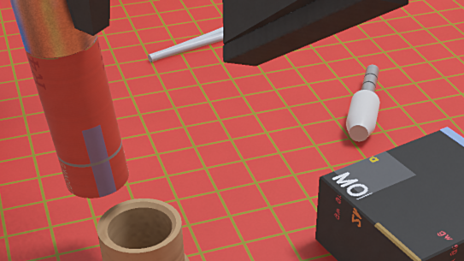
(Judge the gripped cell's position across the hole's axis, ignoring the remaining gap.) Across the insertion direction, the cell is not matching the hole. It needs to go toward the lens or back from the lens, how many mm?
Toward the lens, 15.9 mm.
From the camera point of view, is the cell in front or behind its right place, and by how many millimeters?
Behind, 15.9 mm
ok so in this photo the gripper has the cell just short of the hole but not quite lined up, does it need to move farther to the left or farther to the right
farther to the right
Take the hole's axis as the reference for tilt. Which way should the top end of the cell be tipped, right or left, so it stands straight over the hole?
It should be tipped right.
